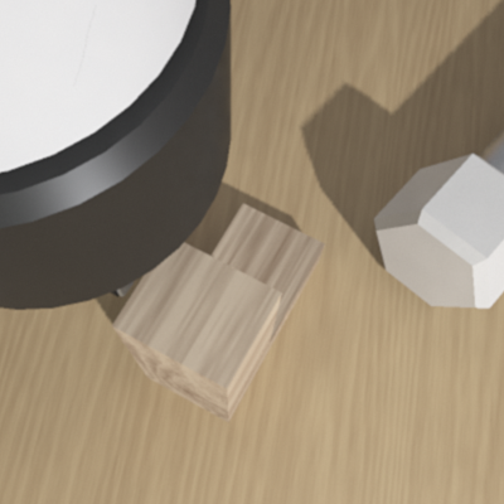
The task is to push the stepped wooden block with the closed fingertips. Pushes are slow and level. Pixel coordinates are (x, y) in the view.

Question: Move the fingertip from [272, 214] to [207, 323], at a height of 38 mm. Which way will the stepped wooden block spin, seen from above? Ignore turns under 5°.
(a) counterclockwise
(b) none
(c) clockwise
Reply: b
